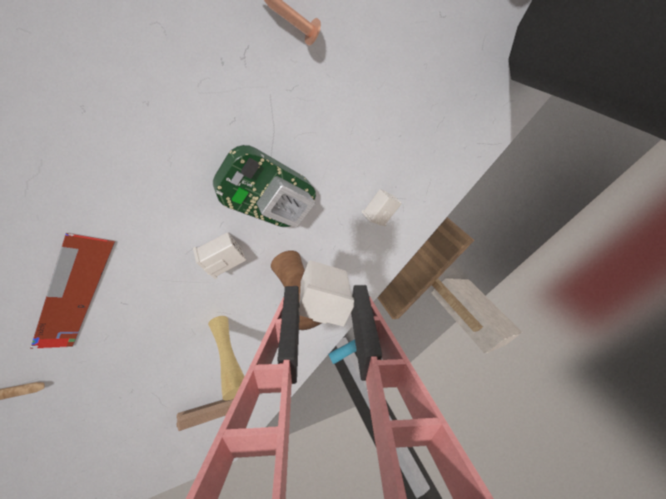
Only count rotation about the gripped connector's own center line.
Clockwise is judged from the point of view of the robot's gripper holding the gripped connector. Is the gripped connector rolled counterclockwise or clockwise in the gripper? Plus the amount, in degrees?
19 deg clockwise
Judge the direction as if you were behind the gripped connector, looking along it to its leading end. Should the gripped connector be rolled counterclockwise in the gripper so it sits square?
Yes
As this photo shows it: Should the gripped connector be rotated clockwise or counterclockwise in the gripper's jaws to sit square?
Counterclockwise
